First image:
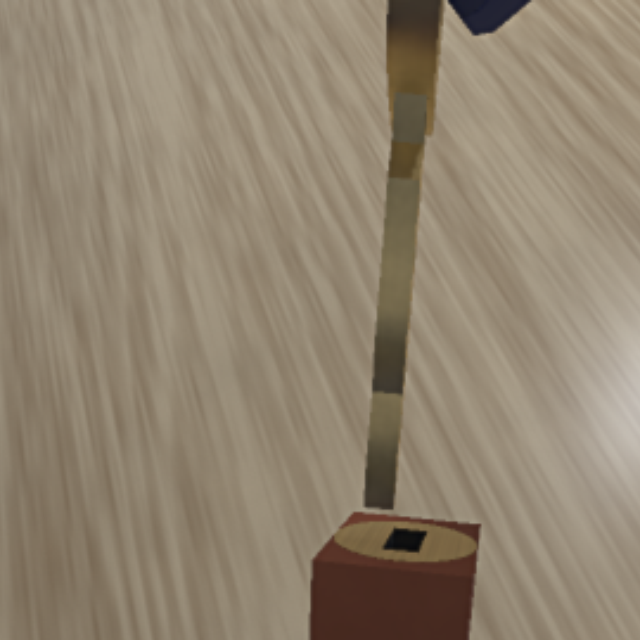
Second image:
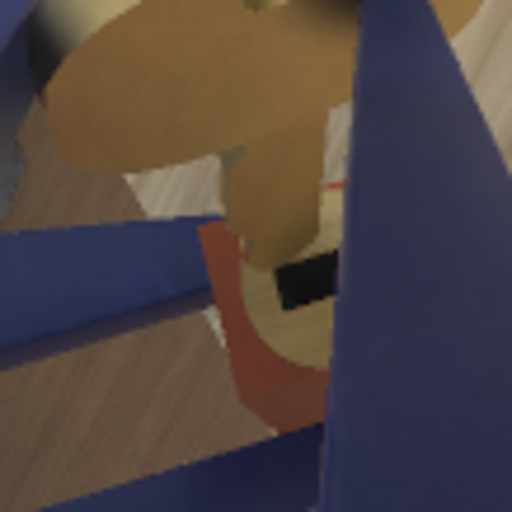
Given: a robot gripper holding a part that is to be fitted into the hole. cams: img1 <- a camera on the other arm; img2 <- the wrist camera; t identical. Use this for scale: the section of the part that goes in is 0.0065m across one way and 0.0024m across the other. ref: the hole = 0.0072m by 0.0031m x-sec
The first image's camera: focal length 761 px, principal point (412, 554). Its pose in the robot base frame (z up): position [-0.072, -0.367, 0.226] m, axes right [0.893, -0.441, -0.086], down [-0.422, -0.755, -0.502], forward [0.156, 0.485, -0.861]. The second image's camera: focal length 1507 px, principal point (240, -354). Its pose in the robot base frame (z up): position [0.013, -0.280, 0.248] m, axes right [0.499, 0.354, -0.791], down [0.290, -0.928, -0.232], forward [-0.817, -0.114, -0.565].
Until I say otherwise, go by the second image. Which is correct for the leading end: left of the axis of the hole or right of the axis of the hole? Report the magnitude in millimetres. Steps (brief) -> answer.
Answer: Leading end at (269, 251), hole at (323, 276)
Gap along the axis ≈ 3.4 mm
Pushed straight in, it lands at (276, 261)
Its miss has a component of 47.2 px left
Scale that way ≈ 13.34 px/mm
Offset = 47.2 / 13.34 = 3.5 mm
=> 3.5 mm left

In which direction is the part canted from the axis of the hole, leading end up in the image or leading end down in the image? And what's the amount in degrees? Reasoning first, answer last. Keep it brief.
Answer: Leading end at (269, 251)
30 mm back along its center line: (268, 104)
If it were straight, that would be at (189, 130)
The difference has a component of 23.8 px up in the image
At about 17.65 px/mm, that's 23.8 / 17.65 = 1.3 mm
Its rear end leans asin(1.3 / 30) = 2° that way, so its leading end points down in the image
=> 2 degrees down

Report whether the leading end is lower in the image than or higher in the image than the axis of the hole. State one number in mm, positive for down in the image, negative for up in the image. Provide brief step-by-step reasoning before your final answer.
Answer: Leading end at (269, 251), hole at (323, 276)
Gap along the axis ≈ 3.4 mm
Pushed straight in, it lands at (276, 261)
Its miss has a component of 16.5 px up in the image
Scale that way ≈ 14.25 px/mm
Offset = 16.5 / 14.25 = 1.2 mm
=> -1.2

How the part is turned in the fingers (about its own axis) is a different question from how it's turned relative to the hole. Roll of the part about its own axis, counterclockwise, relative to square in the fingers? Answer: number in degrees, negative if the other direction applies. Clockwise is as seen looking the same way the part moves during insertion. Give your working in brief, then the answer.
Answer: Across its leading end, its midline runs from (257, 256) to (281, 246)
Square in the fingers, that would run from (256, 249) to (282, 252)
So it's rolled about 29° counterclockwise
=> 29

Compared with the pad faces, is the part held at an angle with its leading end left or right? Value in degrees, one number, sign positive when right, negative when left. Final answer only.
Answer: 0

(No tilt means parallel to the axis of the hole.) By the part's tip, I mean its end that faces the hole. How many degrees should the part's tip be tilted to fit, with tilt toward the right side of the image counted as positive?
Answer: 9°

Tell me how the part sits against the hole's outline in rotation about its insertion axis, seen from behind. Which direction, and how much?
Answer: Counterclockwise, 6 degrees

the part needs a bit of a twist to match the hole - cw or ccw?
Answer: cw

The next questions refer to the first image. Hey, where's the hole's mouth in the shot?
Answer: (405, 540)

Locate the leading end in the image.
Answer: (378, 507)

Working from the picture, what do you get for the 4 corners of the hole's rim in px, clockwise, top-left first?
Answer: (393, 528), (427, 531), (418, 553), (381, 549)

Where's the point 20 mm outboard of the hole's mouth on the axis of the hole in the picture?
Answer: (423, 297)

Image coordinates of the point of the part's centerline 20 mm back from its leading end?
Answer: (399, 253)

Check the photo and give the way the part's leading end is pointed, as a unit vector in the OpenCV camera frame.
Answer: [-0.09, 0.99, 0.14]

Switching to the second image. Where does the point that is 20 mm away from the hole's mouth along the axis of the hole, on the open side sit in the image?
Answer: (285, 208)

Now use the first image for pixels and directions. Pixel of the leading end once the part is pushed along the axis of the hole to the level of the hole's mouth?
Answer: (376, 547)
